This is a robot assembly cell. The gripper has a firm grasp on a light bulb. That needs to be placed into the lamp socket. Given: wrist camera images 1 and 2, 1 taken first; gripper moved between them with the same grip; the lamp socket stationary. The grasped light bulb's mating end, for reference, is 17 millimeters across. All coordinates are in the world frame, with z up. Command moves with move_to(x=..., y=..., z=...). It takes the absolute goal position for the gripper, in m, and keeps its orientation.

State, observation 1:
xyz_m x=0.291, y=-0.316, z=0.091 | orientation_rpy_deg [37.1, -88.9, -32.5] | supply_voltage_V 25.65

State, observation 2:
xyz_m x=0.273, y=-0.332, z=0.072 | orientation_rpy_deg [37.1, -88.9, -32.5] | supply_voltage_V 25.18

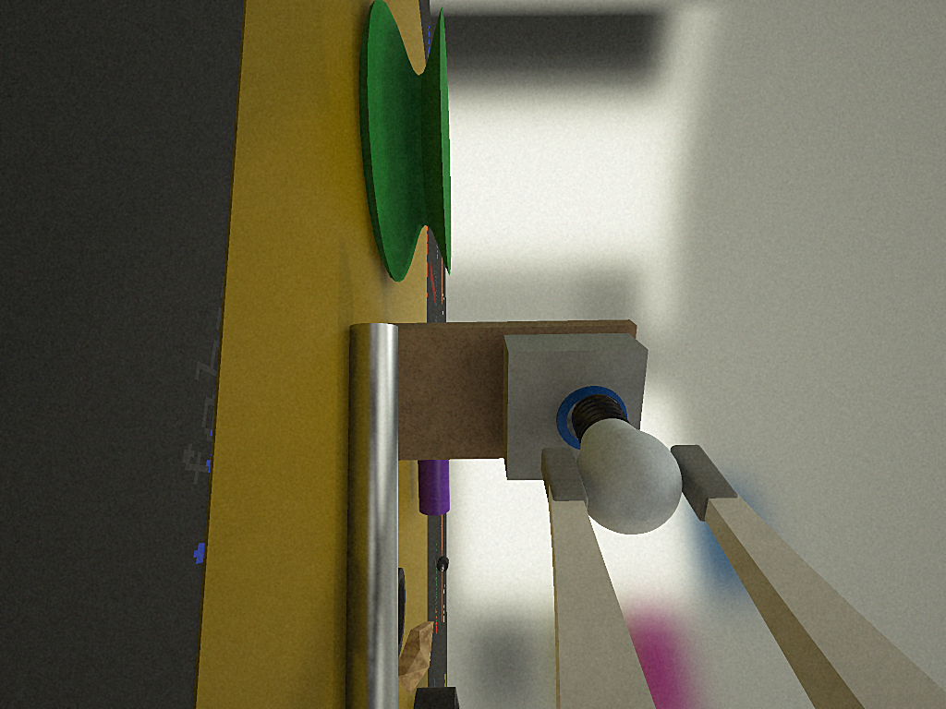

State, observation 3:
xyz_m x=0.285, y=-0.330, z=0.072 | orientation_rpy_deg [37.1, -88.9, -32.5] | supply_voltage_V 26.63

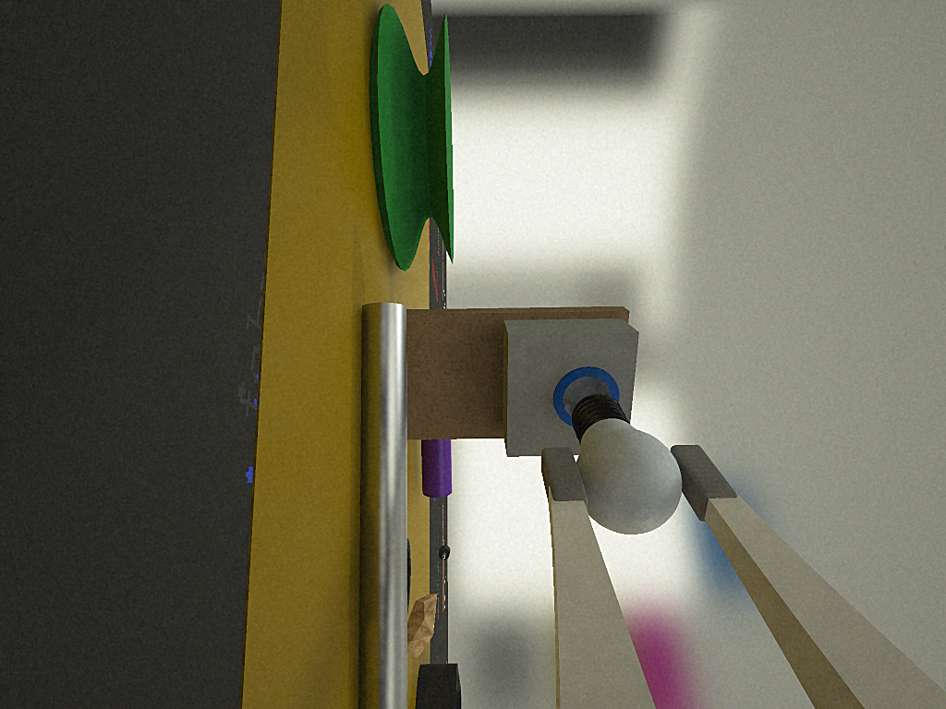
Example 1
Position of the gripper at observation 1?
x=0.291, y=-0.316, z=0.091
